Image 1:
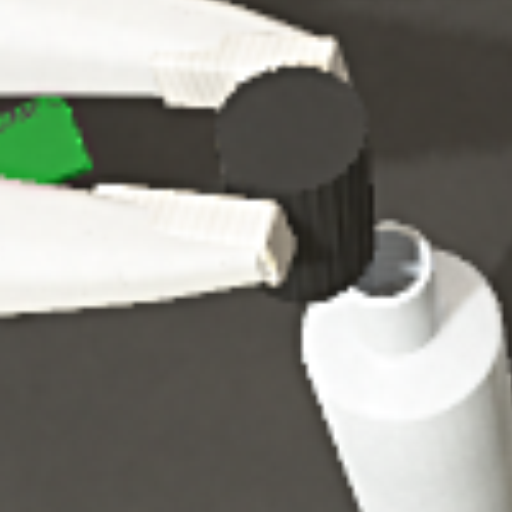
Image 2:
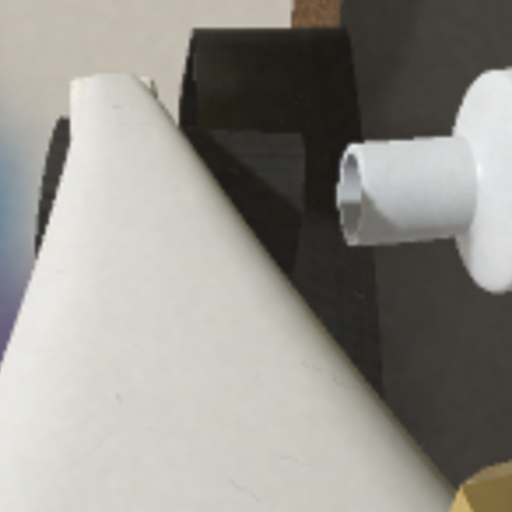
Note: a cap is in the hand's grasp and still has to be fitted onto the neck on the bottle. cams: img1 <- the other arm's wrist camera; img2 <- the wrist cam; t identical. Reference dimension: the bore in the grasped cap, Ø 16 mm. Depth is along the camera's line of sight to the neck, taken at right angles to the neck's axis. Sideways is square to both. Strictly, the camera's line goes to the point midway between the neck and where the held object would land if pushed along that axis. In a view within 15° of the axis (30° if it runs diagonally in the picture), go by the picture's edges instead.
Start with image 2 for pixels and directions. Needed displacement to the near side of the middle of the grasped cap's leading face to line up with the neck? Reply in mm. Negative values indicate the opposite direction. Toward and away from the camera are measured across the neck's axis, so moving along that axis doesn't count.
-10
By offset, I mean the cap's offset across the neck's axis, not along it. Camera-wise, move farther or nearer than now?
Farther
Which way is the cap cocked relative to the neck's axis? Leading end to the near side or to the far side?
near side
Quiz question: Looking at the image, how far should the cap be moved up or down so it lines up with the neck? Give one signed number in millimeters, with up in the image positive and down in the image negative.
+2 mm
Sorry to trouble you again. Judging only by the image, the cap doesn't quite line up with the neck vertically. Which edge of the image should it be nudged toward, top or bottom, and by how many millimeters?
Top, 2 mm
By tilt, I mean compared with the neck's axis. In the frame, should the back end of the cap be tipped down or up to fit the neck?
down
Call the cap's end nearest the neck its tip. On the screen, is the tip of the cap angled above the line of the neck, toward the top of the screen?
No
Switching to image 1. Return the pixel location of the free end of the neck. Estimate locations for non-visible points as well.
(384, 263)
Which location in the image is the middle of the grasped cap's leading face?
(306, 243)
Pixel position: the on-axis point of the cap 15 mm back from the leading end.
(299, 187)
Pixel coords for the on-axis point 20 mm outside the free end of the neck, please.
(364, 186)
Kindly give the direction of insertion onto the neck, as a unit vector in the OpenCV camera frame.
[0.05, 0.53, 0.85]
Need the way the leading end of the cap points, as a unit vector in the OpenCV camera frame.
[-0.06, 0.49, 0.87]
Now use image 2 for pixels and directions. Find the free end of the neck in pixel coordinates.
(350, 195)
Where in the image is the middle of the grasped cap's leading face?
(292, 210)
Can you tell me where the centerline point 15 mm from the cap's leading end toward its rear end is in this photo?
(170, 203)
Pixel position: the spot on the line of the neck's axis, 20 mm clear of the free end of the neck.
(201, 200)
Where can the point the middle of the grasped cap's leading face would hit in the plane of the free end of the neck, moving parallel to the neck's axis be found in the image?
(369, 206)
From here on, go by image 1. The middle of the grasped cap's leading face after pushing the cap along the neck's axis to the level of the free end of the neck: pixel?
(318, 279)
